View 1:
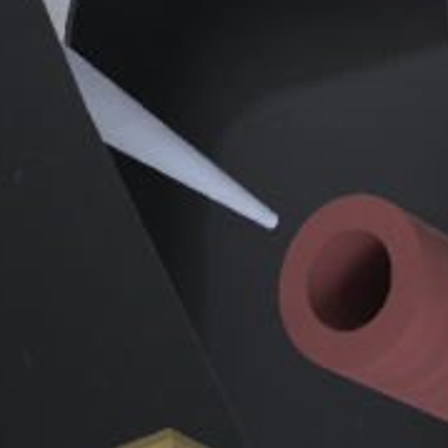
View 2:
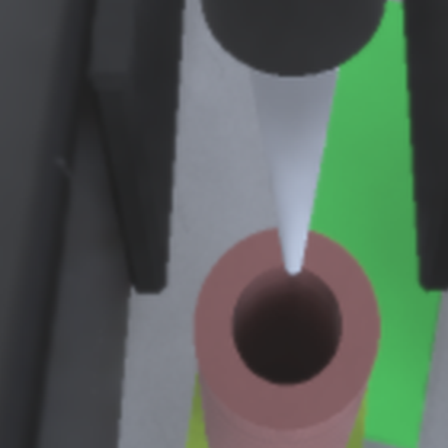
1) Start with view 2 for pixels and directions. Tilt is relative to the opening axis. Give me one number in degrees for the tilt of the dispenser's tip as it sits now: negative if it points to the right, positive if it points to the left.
-2°
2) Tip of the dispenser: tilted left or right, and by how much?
Right by 2°
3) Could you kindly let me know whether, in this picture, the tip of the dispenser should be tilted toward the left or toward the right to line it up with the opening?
The tip should be tilted toward the left.
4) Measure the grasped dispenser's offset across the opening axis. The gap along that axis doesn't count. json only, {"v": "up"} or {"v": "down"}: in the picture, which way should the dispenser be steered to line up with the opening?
{"v": "down"}
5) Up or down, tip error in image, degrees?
Down 7°
